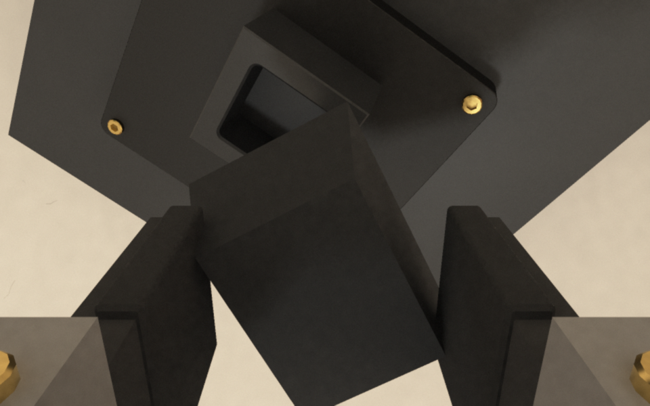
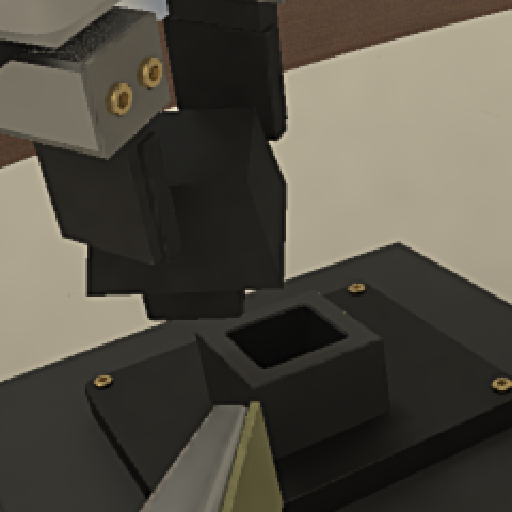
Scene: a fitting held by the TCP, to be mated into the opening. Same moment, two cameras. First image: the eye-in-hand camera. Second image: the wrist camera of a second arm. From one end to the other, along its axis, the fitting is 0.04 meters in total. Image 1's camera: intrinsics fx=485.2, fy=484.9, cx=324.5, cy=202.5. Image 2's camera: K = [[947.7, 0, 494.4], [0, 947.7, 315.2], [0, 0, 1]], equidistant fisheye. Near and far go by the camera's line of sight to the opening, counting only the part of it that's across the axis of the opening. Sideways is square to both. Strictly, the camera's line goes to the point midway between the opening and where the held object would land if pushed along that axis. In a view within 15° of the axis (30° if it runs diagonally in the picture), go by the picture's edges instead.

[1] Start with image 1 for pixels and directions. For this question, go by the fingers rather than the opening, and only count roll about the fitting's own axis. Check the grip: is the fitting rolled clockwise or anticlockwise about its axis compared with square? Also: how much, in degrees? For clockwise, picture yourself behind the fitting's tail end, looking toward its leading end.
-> 27 deg anticlockwise
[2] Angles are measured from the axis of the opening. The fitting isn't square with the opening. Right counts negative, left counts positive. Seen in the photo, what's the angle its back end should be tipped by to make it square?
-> 7°
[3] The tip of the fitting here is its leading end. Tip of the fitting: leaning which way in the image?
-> Left
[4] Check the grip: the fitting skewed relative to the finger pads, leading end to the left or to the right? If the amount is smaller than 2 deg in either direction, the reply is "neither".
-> Left
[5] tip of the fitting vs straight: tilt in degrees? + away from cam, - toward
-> +20°
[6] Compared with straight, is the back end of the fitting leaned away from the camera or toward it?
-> Toward the camera
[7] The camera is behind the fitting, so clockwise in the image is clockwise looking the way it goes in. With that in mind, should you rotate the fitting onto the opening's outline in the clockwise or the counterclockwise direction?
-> Rotate it in the counterclockwise direction.
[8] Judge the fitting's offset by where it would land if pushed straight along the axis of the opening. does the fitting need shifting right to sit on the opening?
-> no
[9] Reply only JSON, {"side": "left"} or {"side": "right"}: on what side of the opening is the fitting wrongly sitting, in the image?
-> {"side": "right"}
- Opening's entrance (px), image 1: [273, 127]
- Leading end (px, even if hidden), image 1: [317, 212]
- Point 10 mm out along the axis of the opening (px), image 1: [258, 144]
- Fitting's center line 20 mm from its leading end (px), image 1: [321, 250]
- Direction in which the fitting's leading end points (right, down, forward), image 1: [-0.05, -0.32, 0.95]
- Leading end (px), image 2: [199, 285]
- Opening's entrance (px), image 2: [285, 334]
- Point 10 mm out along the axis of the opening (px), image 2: [279, 297]
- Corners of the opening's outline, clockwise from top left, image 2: [224, 332], [304, 303], [348, 336], [263, 369]
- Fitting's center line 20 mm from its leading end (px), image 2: [186, 220]
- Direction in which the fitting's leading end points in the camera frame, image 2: [-0.09, 0.66, 0.75]
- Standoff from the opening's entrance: 20.2 mm
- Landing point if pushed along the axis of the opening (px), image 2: [214, 361]
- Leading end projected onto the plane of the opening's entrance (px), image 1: [338, 169]
